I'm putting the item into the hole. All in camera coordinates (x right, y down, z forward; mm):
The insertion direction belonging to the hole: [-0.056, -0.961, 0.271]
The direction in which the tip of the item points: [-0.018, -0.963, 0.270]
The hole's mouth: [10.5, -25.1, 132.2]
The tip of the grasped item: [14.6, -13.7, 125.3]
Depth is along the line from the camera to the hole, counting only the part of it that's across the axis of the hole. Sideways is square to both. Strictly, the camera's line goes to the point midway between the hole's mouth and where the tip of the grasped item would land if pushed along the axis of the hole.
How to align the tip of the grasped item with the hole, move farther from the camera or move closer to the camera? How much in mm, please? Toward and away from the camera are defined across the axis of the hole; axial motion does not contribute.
Farther, 3 mm
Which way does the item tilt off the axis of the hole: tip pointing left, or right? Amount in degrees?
Right, 2°
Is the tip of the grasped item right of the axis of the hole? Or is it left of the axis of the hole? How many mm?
Right, 4 mm
